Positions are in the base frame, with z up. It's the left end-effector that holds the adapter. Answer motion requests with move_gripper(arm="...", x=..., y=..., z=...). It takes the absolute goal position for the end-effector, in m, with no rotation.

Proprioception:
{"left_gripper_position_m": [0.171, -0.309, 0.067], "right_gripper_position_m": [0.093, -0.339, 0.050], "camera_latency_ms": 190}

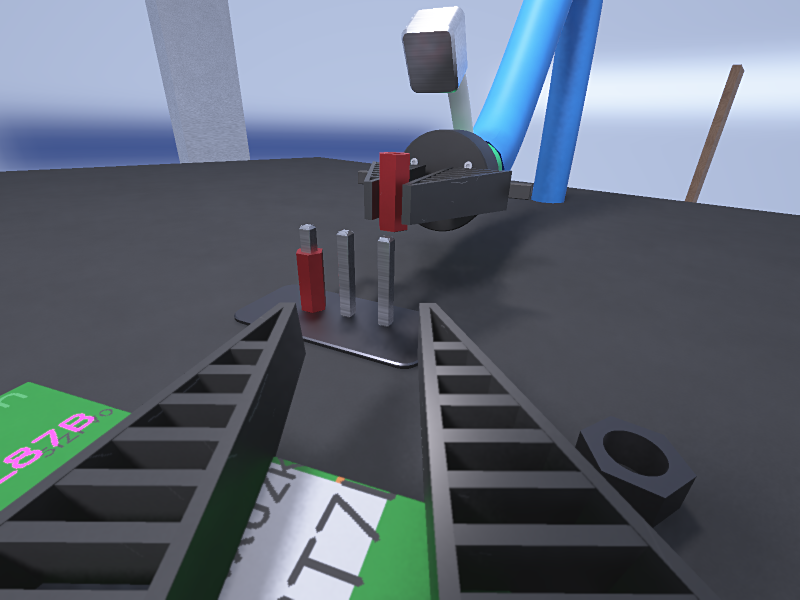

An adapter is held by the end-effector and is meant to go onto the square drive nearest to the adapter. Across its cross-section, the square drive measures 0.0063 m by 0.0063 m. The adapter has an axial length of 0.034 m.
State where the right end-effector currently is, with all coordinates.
[0.093, -0.339, 0.050]

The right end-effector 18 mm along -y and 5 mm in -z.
move_gripper(arm="right", x=0.093, y=-0.357, z=0.045)
